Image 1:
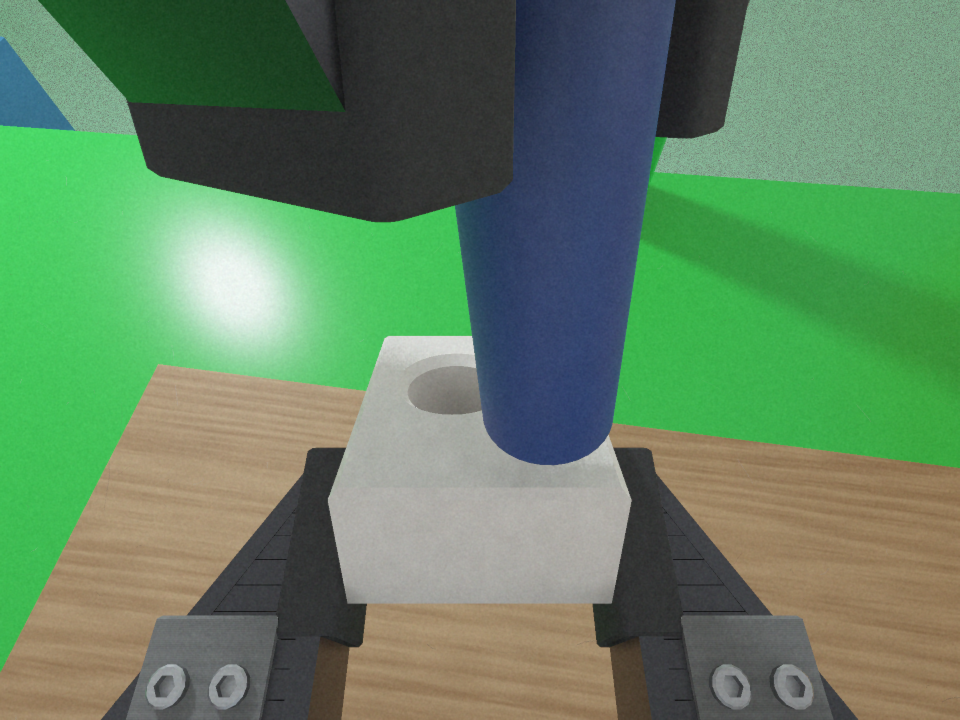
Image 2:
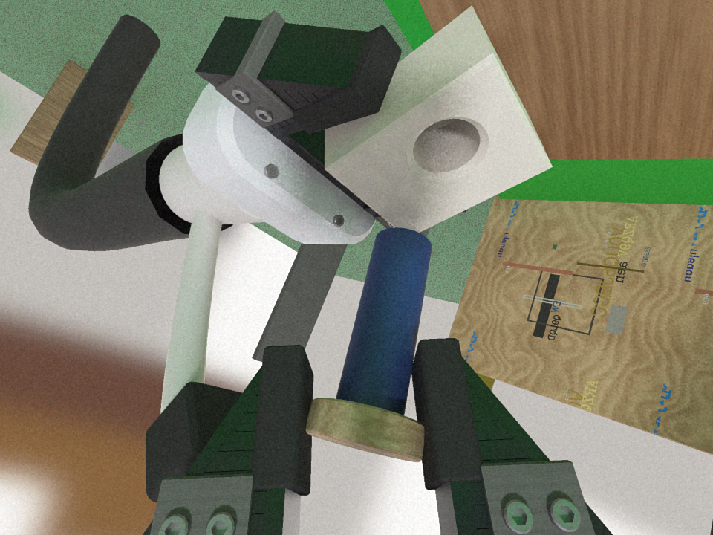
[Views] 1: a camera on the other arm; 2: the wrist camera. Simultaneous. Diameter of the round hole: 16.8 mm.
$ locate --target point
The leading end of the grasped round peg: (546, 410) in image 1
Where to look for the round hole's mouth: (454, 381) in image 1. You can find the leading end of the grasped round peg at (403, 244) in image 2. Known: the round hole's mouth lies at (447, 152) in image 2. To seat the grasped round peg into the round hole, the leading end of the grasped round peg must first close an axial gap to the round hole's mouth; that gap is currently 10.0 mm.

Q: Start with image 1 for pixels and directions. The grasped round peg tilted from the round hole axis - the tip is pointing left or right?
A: Right
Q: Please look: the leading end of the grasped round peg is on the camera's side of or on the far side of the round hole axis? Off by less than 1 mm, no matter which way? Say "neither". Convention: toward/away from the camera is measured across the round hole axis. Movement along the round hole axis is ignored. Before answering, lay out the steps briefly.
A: Image 1: tip at (546, 410), round hole at (454, 381)
Image 2: tip at (403, 244), round hole at (447, 152)
Let g be the gap along the axis, d the offset away from image 1's camera, and s the offset to the right in image 1
s ≈ 13.7 mm
In image 1 it looks -4.1 mm out along the axis: 0.85 g + 0.52 d - 0.05 s = -4.1
In image 2 it looks -18.1 mm across the axis (right is positive): 0.96 d + 0.28 s = -18.1
Solving: g = 10.0 mm, d = -22.8 mm
Final answer: Camera's side
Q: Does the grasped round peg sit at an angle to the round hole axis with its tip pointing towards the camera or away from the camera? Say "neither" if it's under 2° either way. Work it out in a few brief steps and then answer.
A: If it were straight, the grasped round peg would be seen about 55° from end-on
It's seen about 39° from end-on
Its tail end leans 55 - 39 = 16° towards the camera, so its tip points away from the camera
Final answer: Away
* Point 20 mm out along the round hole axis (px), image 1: (451, 273)
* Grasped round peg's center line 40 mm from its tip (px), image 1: (548, 66)
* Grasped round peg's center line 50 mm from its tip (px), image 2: (365, 425)
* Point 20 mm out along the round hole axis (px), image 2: (462, 212)
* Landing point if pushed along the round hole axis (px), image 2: (399, 218)
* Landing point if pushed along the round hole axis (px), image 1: (542, 469)
